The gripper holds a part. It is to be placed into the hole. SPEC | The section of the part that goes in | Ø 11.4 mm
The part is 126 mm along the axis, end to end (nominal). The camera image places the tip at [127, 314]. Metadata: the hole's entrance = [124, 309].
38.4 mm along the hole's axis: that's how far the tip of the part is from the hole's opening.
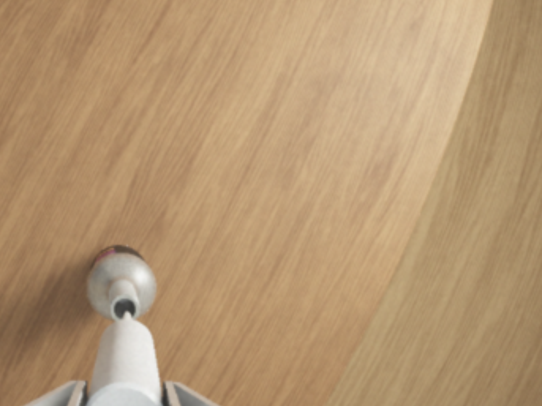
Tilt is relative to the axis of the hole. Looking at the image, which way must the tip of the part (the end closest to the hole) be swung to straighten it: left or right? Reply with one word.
left

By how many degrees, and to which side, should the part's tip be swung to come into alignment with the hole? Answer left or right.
2 degrees, left
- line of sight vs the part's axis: 11°

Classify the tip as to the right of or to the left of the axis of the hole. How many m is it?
0.0002 m left
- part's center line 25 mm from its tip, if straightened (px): [129, 326]
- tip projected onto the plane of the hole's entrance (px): [124, 300]

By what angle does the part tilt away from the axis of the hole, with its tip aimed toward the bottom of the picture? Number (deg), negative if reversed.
0

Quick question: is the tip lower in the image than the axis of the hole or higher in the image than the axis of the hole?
higher

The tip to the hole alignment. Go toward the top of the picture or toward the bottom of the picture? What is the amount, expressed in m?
0.0047 m down
